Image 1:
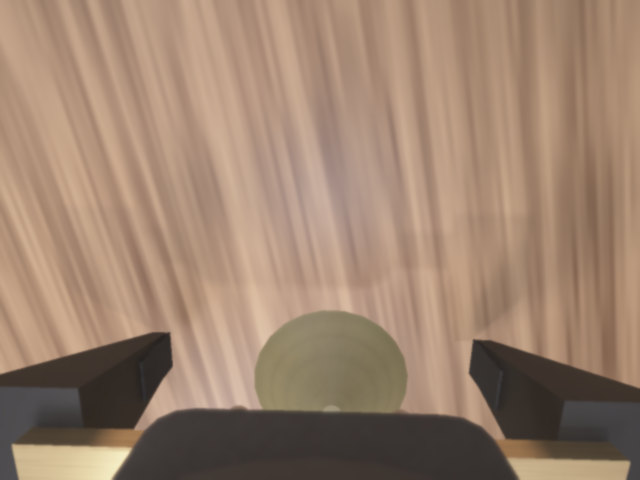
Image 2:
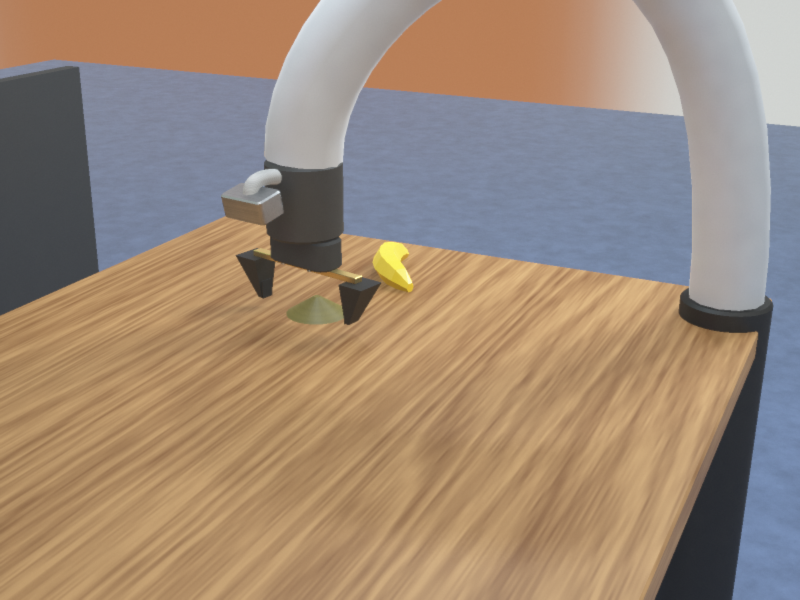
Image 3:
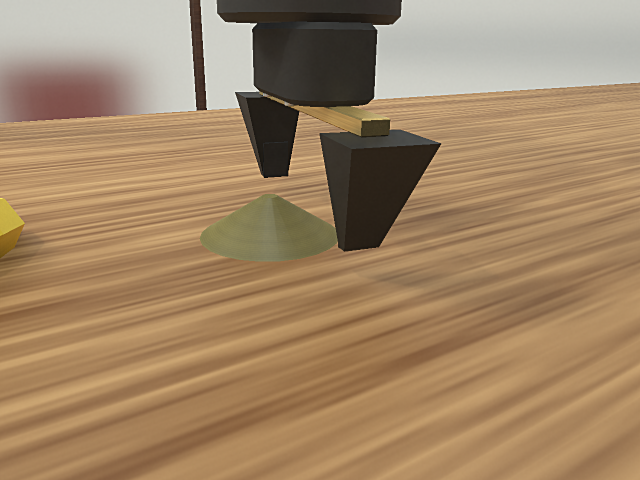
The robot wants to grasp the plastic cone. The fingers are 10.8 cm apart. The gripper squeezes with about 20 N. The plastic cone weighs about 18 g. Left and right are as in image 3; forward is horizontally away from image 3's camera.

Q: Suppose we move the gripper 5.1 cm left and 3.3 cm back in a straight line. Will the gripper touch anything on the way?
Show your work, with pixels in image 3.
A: Path of the gripper's tip: [308, 204] to [181, 227]
Height above the table: 1.1 cm to 1.1 cm
Nothing is in the way.
Answer: No
